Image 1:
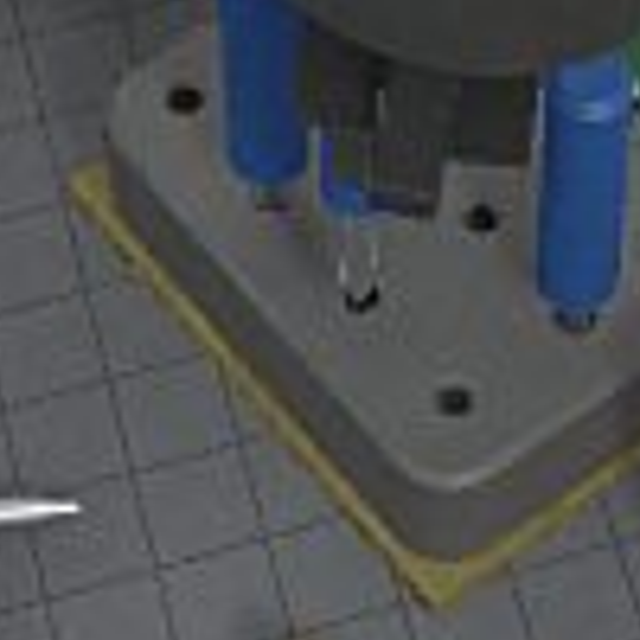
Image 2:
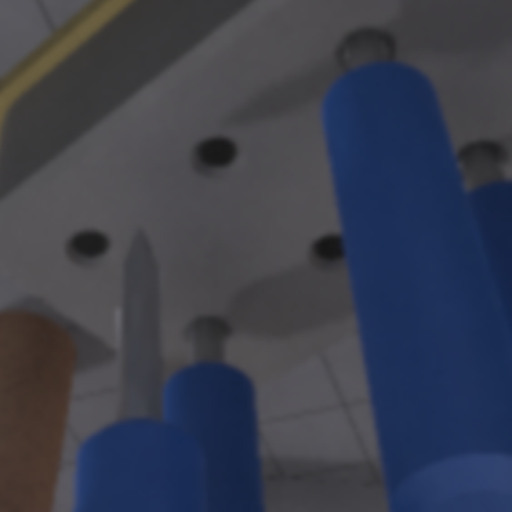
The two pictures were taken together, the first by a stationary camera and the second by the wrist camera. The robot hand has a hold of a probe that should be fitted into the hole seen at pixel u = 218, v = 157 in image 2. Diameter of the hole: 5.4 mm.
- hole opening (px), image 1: (361, 292)
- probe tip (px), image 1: (358, 304)
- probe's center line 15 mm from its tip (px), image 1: (360, 251)
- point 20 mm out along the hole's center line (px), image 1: (360, 225)
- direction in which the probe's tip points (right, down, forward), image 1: [-0.11, 0.62, 0.77]
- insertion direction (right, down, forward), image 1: [-0.08, 0.62, 0.78]
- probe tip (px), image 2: (140, 229)
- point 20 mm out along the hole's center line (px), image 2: (224, 262)
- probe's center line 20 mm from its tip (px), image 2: (140, 353)
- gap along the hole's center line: 13.0 mm
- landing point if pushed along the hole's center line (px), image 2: (141, 163)
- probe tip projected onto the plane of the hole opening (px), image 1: (359, 347)
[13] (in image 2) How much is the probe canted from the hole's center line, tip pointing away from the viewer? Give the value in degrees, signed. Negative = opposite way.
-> -2
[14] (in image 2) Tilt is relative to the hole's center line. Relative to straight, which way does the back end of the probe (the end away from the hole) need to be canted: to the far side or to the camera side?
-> Camera side
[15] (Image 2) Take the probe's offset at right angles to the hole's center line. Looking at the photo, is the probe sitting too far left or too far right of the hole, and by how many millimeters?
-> Too far left, 10.3 mm
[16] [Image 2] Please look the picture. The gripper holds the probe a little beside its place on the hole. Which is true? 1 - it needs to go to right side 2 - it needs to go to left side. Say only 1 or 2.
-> 1
